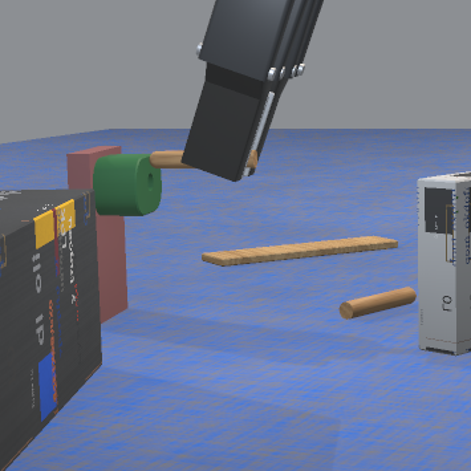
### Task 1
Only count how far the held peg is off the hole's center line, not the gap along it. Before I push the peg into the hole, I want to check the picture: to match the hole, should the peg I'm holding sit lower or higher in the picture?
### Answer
lower
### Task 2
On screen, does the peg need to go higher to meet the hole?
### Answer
No
